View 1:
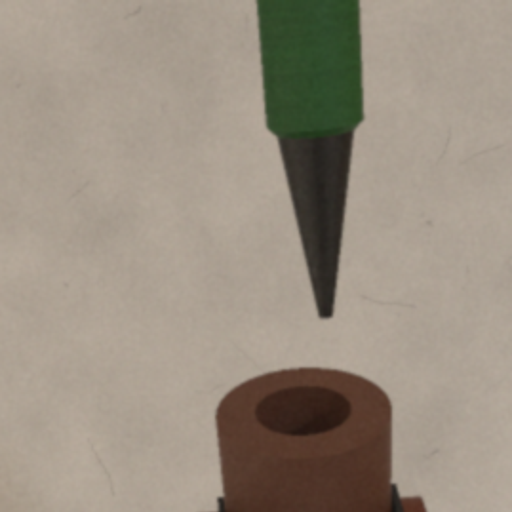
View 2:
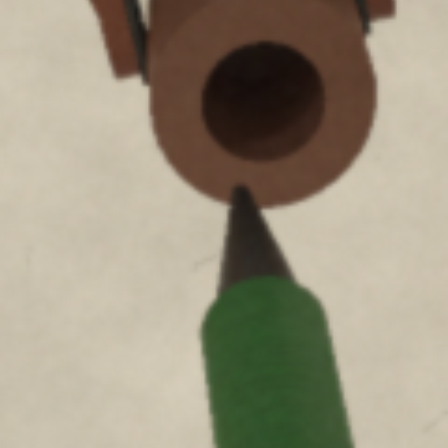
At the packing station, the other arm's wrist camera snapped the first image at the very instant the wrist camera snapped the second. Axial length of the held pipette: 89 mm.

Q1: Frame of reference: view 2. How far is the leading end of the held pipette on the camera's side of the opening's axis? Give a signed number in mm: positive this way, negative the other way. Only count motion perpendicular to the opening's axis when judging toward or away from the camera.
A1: -4.8
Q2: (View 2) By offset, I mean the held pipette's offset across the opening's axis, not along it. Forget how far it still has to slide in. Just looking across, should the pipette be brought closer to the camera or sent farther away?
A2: closer
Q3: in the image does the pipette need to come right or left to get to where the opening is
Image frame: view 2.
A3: right
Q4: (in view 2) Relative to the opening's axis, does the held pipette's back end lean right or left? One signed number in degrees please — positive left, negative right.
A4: -1
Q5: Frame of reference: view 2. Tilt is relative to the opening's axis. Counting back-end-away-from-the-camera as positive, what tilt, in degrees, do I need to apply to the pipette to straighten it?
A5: -7 degrees
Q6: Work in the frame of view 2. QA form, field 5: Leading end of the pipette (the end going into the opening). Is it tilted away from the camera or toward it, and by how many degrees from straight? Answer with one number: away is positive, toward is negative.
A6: -7°
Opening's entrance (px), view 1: (303, 409)
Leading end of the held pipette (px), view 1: (325, 316)
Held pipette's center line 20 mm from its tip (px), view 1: (318, 177)
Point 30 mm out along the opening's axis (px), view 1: (294, 216)
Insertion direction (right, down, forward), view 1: [0.08, 0.83, 0.56]
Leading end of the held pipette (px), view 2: (240, 192)
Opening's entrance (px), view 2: (263, 102)
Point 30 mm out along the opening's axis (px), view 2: (280, 212)
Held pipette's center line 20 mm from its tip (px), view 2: (257, 292)
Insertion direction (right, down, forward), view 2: [-0.02, -0.60, 0.80]
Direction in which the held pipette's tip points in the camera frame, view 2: [-0.06, -0.69, 0.72]
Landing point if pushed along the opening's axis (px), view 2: (235, 146)
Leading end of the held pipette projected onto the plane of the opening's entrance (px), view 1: (328, 392)
